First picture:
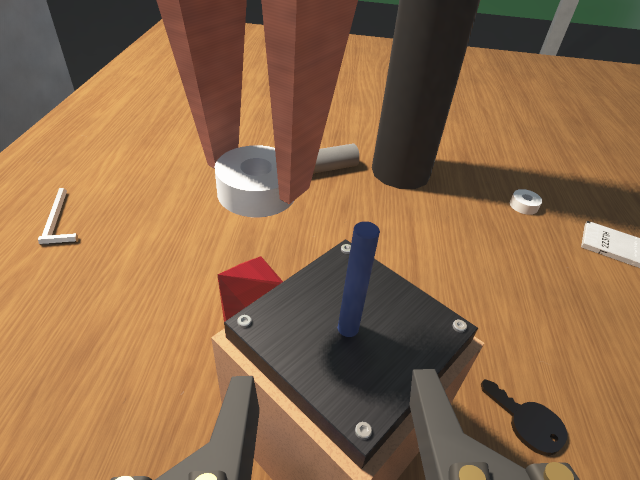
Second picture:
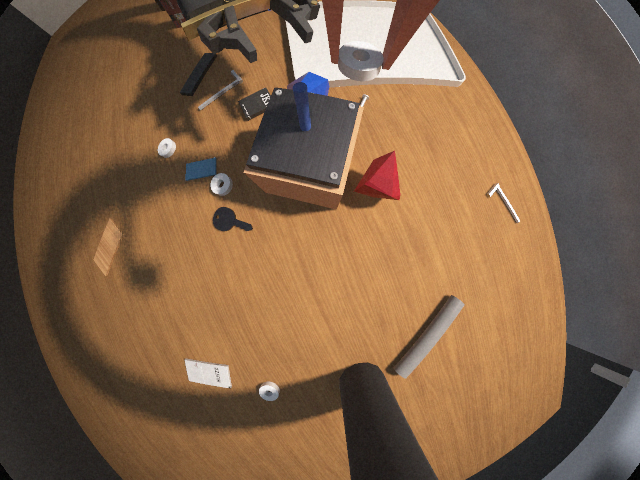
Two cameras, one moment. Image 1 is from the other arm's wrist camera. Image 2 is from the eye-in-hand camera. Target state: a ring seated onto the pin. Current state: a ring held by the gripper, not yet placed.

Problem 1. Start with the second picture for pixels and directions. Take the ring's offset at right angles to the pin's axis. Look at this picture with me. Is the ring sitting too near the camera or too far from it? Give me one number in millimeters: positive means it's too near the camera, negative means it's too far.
-13 mm
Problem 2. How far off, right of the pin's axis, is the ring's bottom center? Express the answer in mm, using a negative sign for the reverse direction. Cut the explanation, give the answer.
32
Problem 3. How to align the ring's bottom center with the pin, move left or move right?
Left
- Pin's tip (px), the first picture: (367, 228)
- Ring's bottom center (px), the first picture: (257, 193)
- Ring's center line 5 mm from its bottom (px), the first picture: (256, 179)
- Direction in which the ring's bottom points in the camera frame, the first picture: [-0.07, 0.73, 0.68]
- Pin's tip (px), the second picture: (299, 86)
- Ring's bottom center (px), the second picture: (359, 66)
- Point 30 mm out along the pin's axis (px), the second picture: (294, 50)
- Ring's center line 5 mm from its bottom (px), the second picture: (360, 60)
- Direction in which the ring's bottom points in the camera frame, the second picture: [0.01, 0.01, 1.00]
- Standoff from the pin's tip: 6 mm
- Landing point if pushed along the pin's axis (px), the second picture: (357, 73)
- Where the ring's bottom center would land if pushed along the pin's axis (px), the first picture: (257, 209)
